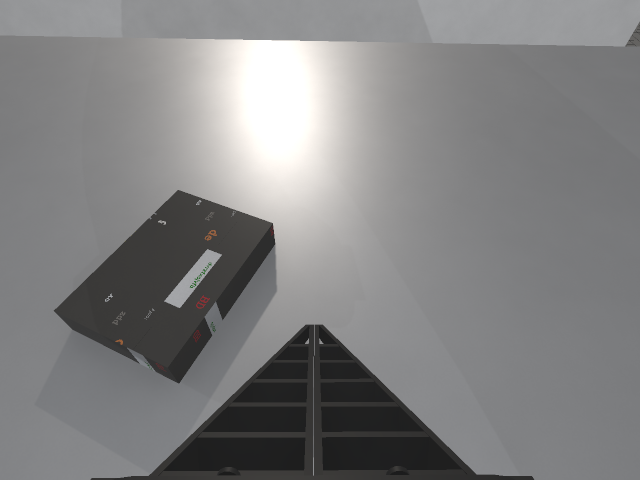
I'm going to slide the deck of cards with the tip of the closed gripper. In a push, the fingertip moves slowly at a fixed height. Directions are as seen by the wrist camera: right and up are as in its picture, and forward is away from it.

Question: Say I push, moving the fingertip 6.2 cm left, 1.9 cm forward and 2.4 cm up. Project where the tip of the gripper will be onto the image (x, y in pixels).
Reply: (188, 273)

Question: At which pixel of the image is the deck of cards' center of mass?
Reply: (178, 273)

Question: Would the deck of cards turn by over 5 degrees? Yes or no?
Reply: No
